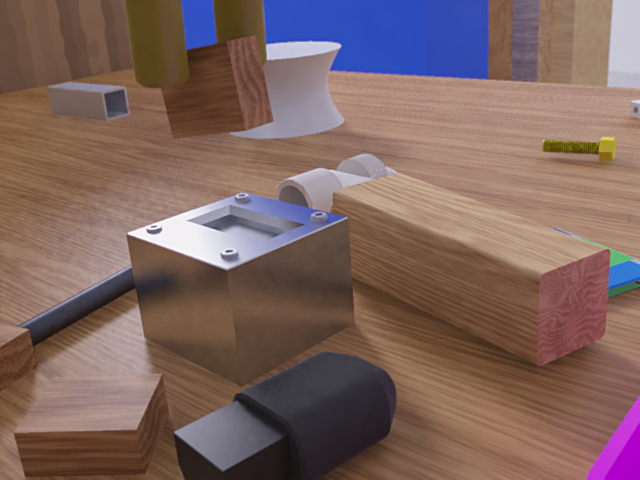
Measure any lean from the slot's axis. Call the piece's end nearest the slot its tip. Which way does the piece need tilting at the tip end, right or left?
Left
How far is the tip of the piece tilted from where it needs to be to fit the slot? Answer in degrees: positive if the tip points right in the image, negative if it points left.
+6°
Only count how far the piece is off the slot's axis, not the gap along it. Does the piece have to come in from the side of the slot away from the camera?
Yes
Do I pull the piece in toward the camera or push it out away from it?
Pull it in toward the camera, 3.3 mm.
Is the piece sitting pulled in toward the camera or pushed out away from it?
Pushed out away from the camera, 3.3 mm.
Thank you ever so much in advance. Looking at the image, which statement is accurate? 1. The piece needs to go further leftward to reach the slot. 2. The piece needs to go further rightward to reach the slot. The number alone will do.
2
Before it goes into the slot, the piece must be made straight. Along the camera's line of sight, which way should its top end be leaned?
Toward the camera
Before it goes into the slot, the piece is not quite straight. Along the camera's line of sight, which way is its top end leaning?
Away from the camera
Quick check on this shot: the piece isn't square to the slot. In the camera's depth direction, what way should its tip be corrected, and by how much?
Away from the camera, 6°
